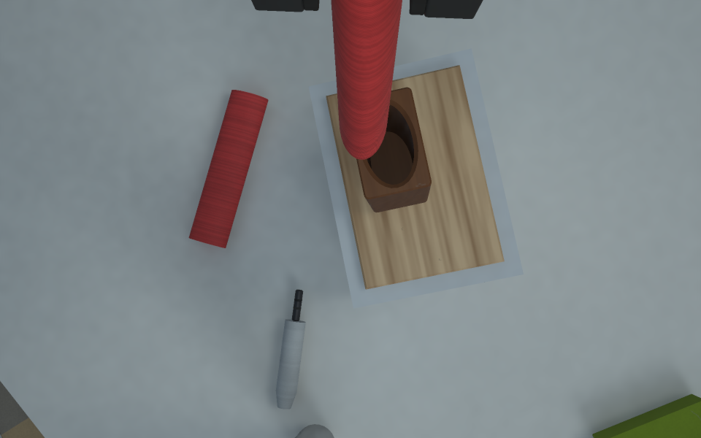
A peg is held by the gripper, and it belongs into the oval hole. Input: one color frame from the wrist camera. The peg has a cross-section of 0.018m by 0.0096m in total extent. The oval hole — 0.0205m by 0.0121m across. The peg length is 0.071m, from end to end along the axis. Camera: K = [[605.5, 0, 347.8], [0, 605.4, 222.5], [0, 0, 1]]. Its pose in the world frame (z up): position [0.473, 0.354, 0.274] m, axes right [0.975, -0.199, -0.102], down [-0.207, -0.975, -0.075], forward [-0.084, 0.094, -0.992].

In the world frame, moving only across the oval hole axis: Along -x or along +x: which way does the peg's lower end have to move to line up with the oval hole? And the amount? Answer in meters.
+x, 0.004 m
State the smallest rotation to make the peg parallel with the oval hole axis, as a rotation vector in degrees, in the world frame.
[9, -7, 0]
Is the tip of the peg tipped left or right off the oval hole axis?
left
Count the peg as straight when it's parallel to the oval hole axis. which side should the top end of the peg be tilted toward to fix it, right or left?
left
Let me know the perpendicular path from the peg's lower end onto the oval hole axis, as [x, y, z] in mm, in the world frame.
[3.9, -0.3, 0.0]
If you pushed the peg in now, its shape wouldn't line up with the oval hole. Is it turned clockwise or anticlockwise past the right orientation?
It's turned clockwise past it.
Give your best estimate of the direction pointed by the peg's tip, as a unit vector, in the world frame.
[-0.12, -0.15, -0.98]
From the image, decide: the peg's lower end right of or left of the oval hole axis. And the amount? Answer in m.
left, 0.004 m
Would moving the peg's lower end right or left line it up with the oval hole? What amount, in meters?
right, 0.004 m
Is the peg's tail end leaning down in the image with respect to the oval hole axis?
no
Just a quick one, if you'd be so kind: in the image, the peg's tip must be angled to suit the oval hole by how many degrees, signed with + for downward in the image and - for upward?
-10°
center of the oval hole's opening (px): (387, 142)
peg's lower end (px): (363, 117)
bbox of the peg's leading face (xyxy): [339, 76, 387, 159]
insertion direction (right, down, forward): [0.10, 0.08, 0.99]
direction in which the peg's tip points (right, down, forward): [0.01, 0.25, 0.97]
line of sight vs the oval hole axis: 12 degrees
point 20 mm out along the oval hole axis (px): (384, 123)
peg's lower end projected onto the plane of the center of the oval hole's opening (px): (372, 145)
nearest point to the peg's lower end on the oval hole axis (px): (382, 114)
